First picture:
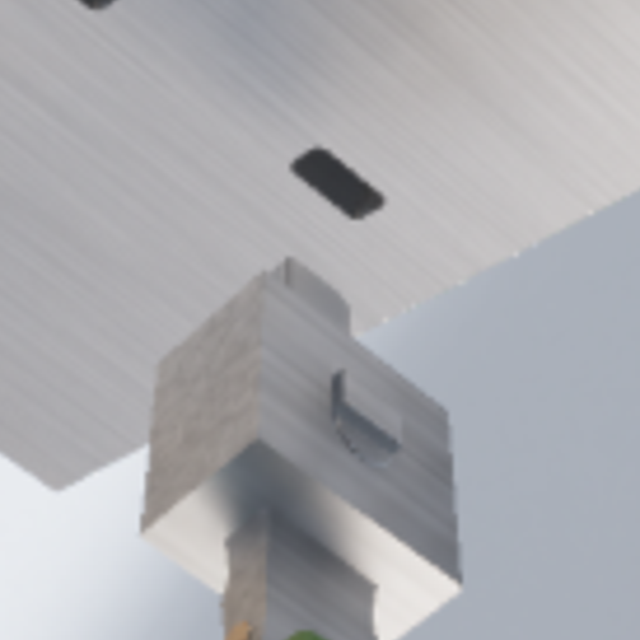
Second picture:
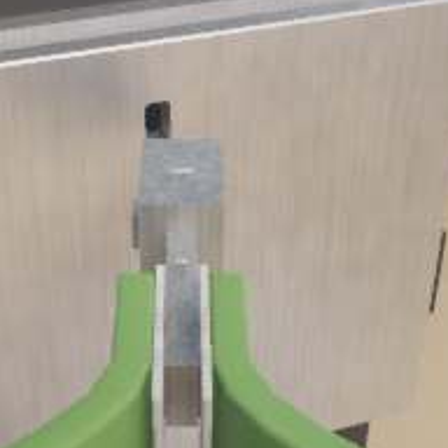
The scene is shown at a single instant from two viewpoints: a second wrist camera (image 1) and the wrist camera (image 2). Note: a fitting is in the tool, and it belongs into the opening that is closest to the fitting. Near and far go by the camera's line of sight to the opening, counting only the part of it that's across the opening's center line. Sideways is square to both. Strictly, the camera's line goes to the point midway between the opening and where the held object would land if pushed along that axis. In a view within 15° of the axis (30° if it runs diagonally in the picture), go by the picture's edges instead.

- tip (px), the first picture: [305, 285]
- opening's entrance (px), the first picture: [337, 184]
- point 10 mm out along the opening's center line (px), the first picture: [307, 274]
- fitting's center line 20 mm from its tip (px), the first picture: [303, 447]
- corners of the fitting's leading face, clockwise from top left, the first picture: [267, 276], [291, 254], [342, 294], [318, 315]
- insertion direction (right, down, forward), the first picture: [0.26, -0.71, 0.65]
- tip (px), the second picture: [181, 151]
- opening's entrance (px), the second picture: [158, 124]
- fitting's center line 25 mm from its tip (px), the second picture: [181, 236]
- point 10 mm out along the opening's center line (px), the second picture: [179, 150]
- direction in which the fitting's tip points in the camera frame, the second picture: [0.00, -0.58, 0.81]
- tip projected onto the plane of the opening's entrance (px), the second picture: [159, 122]
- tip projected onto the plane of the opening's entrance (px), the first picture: [338, 186]
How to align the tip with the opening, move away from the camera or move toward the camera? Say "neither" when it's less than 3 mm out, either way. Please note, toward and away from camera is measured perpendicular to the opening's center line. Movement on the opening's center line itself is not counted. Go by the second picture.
neither
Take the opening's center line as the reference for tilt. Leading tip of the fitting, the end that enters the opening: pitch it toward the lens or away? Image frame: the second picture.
Toward the lens
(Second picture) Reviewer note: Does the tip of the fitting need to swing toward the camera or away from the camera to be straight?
The tip needs to swing 12° toward the camera.
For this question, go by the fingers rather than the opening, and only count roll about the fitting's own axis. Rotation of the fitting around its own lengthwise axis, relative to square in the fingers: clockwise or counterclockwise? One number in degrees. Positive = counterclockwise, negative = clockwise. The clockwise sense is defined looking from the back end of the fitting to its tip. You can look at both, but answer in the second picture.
0
